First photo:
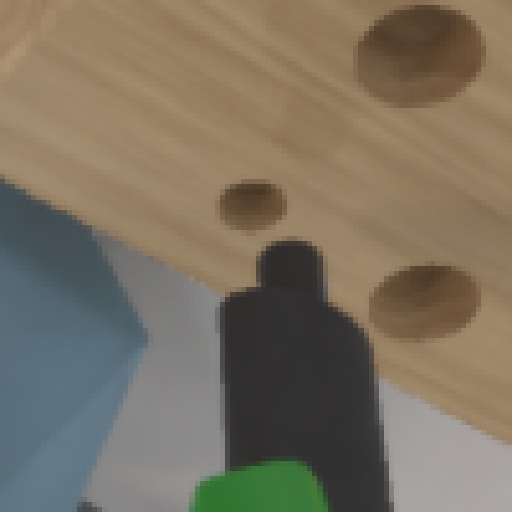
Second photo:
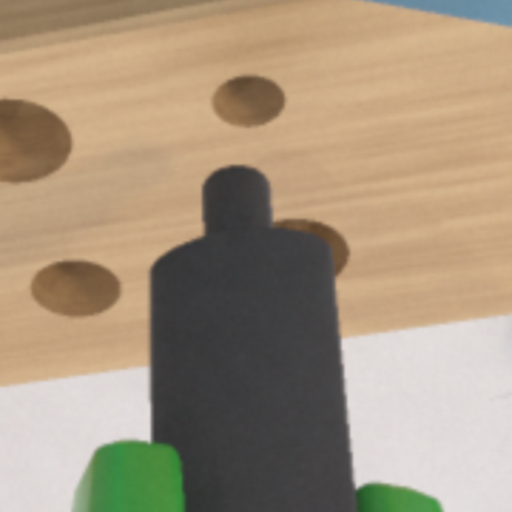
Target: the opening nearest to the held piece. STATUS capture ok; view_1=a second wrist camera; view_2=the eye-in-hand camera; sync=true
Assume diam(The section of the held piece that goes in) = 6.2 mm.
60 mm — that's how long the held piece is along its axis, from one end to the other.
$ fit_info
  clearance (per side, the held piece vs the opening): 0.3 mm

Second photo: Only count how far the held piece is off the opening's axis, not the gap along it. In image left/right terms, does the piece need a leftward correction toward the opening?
No

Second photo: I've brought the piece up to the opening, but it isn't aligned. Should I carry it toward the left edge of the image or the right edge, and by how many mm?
The right edge, 1 mm

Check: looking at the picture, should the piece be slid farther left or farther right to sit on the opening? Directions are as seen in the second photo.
Farther right

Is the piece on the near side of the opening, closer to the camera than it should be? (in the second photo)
No

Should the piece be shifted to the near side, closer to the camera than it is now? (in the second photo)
Yes
